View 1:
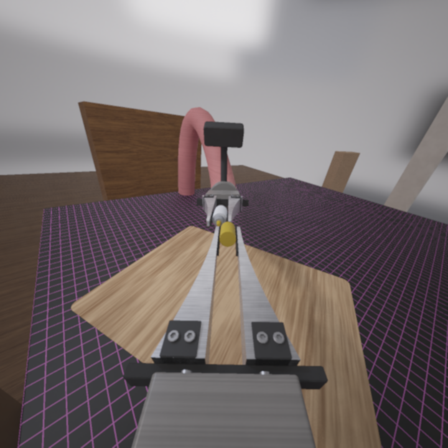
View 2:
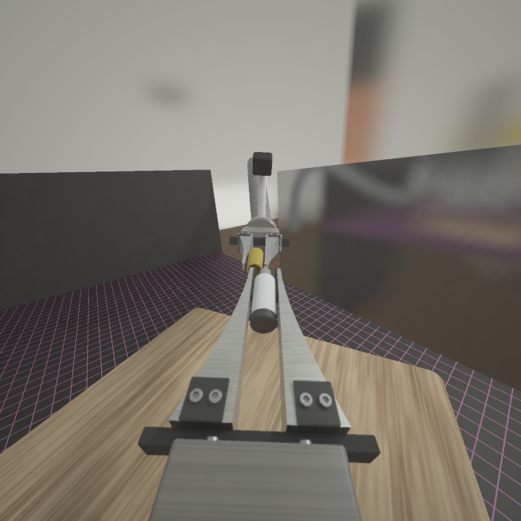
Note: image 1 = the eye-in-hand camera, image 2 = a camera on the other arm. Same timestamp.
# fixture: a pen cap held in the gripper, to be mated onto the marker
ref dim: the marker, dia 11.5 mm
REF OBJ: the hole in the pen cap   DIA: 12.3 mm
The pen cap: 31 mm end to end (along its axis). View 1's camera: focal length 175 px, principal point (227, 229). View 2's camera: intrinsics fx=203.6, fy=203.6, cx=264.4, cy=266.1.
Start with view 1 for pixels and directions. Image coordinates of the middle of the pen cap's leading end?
(227, 228)
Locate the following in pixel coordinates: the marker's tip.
(218, 225)
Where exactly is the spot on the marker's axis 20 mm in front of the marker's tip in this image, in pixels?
(217, 231)
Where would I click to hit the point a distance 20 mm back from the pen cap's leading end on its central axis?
(227, 235)
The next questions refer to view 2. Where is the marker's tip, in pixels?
(265, 267)
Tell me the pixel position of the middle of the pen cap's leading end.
(254, 270)
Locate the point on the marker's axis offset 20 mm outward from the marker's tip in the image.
(265, 256)
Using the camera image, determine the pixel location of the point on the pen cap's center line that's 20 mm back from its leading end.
(255, 259)
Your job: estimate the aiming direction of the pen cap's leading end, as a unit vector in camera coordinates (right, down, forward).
[-0.02, 0.55, -0.83]
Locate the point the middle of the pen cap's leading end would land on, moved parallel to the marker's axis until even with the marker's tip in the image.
(254, 270)
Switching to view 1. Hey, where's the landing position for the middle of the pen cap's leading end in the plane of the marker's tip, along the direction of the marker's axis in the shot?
(227, 228)
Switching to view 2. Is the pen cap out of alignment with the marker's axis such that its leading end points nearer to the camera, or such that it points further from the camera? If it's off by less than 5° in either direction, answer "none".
none
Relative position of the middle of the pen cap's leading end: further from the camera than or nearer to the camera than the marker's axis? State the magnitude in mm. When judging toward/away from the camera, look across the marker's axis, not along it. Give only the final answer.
4.0 mm further
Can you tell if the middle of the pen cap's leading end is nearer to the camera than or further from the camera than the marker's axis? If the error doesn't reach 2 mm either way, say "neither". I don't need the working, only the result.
Further
